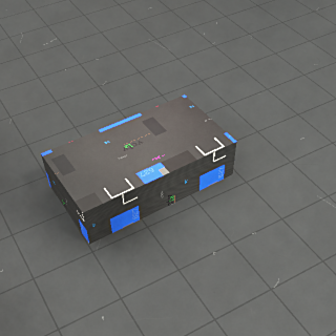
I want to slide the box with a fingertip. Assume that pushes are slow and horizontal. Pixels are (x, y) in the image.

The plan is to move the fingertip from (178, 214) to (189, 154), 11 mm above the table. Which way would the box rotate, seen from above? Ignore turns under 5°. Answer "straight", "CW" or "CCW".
CCW
